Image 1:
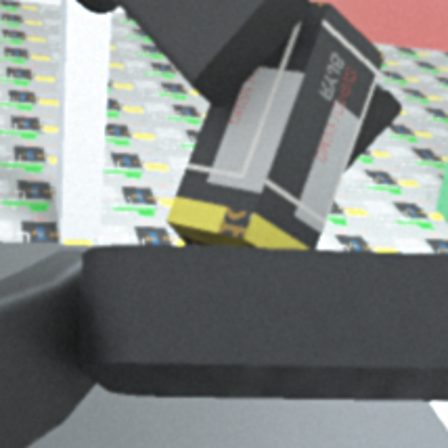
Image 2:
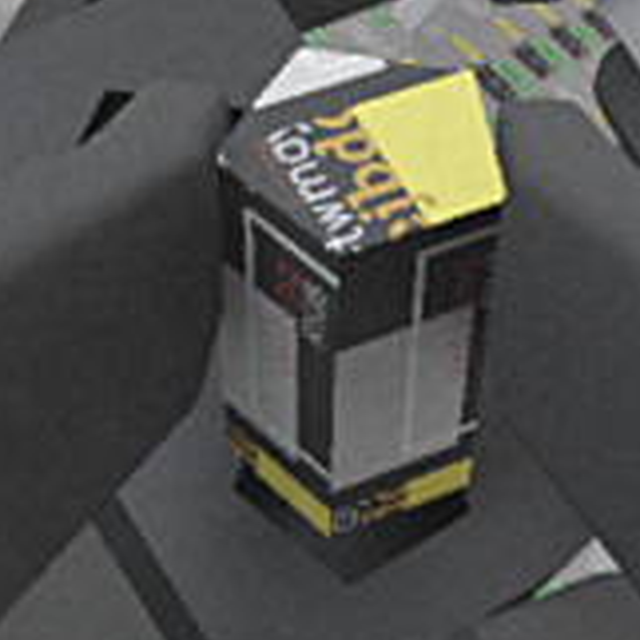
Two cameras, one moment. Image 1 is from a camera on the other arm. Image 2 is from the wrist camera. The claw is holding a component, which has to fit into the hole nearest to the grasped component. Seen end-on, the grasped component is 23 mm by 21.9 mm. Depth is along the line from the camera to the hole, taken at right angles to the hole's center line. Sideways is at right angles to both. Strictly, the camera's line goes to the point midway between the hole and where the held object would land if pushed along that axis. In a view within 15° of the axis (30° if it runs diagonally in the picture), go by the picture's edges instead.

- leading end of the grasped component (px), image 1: (234, 253)
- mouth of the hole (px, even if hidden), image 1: (222, 282)
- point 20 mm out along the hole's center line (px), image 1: (224, 158)
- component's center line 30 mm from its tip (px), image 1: (297, 81)
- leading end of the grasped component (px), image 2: (353, 431)
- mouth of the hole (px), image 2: (354, 464)
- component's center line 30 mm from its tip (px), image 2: (362, 215)
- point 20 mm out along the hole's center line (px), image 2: (399, 388)
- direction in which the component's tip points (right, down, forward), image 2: [-0.03, 0.64, 0.77]
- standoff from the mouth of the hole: 4.7 mm
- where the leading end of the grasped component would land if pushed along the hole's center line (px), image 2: (343, 448)
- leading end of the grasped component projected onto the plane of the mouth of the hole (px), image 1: (234, 282)

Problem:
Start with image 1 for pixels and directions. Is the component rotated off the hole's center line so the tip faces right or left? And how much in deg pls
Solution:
left, 18°

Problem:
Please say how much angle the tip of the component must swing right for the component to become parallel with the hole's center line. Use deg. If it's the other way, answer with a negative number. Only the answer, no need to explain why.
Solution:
18

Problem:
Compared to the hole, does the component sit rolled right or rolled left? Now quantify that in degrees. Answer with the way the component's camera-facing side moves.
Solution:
left, 10°
